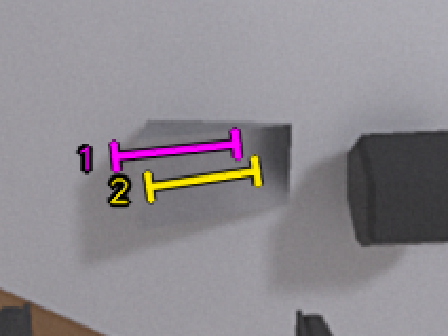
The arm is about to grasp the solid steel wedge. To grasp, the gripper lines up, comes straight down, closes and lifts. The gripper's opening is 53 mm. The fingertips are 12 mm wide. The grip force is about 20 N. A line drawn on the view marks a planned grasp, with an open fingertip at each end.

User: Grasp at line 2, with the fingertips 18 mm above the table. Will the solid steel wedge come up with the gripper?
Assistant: No.
